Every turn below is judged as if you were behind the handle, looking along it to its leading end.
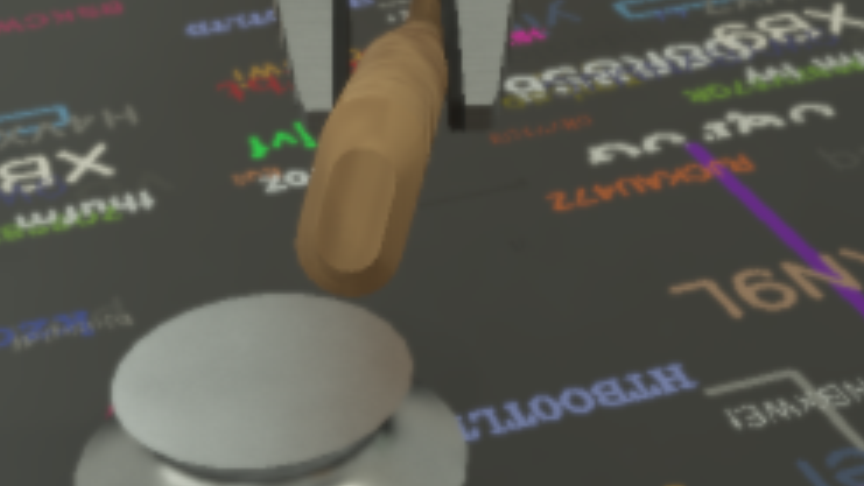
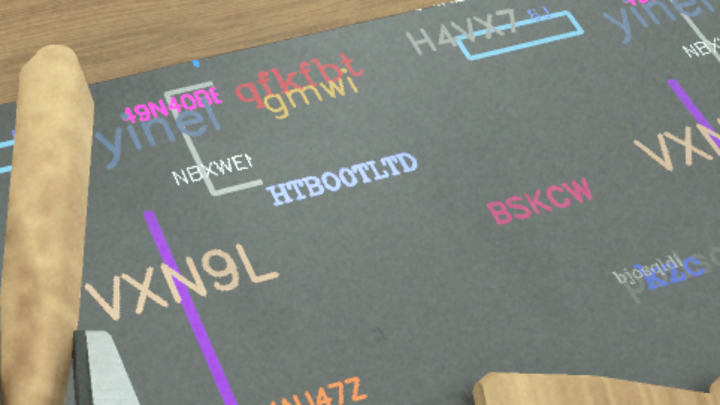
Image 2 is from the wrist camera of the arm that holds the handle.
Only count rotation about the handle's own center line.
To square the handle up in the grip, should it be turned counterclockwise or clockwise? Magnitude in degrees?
16.7° clockwise
